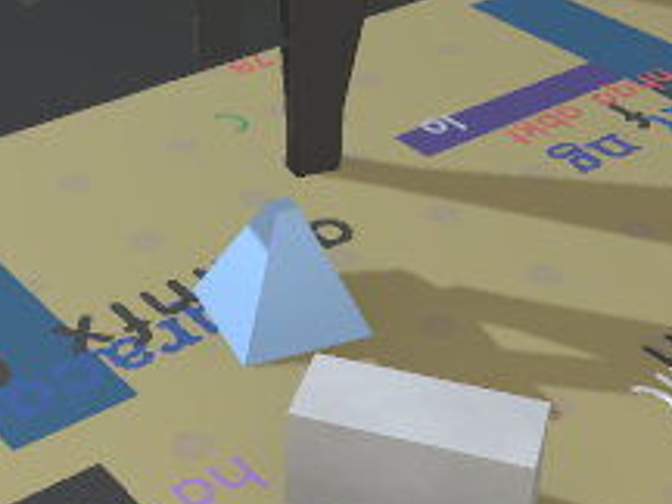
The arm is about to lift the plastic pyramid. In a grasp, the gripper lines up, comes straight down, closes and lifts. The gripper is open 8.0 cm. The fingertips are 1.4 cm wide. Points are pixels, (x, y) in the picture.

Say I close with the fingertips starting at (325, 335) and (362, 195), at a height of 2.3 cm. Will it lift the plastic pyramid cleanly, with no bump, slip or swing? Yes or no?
No
